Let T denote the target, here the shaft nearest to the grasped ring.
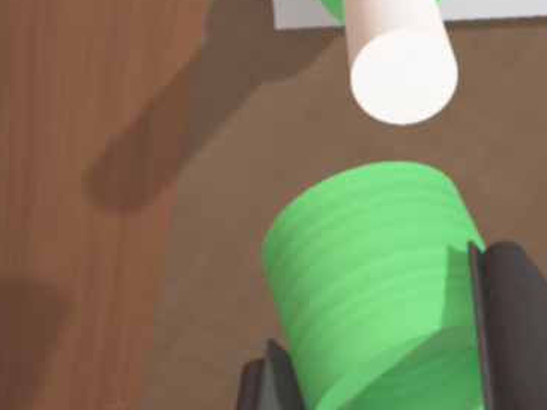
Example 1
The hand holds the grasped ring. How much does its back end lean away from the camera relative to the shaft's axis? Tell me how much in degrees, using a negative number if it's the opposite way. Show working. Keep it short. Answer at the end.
Leading end at [361, 231]
20 mm back along its center line: [423, 385]
If it were straight, that would be at [374, 357]
The difference has a component of 45.7 px further from the camera
At about 7.43 px/mm, that's 45.7 / 7.43 = 6.2 mm
Its back end leans asin(6.2 / 20) = 18° that way, so its leading end points nearer to the camera
Answer: 18
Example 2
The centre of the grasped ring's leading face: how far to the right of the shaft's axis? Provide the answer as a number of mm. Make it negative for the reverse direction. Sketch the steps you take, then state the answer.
Leading end at [361, 231], shaft at [404, 77]
Gap along the axis ≈ 23.5 mm
Pushed straight on, it lands at [351, 126]
Its miss has a component of 59.9 px to the left
Scale that way ≈ 7.47 px/mm
Offset = 59.9 / 7.47 = 8.0 mm
Answer: -8.0
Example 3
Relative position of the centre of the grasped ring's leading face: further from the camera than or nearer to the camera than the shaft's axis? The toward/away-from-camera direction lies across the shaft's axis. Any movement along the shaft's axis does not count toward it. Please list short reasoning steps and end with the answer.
Leading end at [361, 231], shaft at [404, 77]
Gap along the axis ≈ 23.5 mm
Pushed straight on, it lands at [351, 126]
Its miss has a component of 40.3 px further from the camera
Scale that way ≈ 6.51 px/mm
Offset = 40.3 / 6.51 = 6.2 mm
Answer: Further
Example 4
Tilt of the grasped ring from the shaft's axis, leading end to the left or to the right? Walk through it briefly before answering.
Leading end at [361, 231]
20 mm back along its center line: [423, 385]
If it were straight, that would be at [374, 357]
The difference has a component of 42.9 px to the right
At about 10.25 px/mm, that's 42.9 / 10.25 = 4.2 mm
Its back end leans asin(4.2 / 20) = 12° that way, so its leading end points to the left
Answer: Left
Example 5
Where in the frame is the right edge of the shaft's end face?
[456, 69]
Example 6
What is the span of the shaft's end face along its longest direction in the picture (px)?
106 px
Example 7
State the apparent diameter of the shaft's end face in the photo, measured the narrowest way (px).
93 px
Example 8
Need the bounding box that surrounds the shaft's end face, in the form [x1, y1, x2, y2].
[351, 29, 456, 123]
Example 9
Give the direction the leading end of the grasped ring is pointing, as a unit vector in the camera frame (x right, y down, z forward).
[-0.31, -0.70, 0.65]
